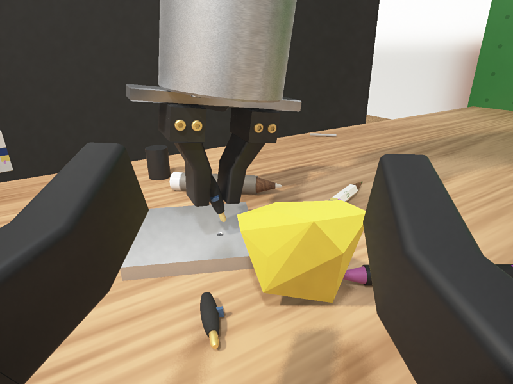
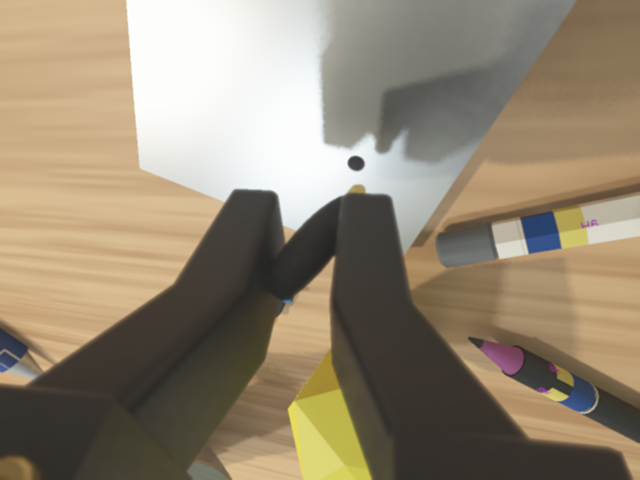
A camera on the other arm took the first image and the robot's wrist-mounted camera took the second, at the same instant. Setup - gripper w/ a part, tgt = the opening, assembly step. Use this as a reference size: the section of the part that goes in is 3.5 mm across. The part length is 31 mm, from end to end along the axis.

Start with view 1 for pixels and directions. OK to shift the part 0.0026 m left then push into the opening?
Not yet. Tilt the part's back end 14 degrees right and 4 degrees to the far side, pivoting on its tip. Then make that move, and guide it straight in.
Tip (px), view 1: (223, 221)
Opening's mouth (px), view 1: (220, 234)
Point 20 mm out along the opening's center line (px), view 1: (218, 204)
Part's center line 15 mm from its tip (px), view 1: (216, 200)
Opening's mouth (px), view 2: (356, 163)
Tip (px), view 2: (361, 188)
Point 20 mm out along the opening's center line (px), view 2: (336, 218)
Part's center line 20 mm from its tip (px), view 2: (312, 246)
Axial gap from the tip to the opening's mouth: 0.0088 m
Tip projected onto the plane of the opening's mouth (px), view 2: (367, 166)
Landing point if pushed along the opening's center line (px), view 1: (224, 233)
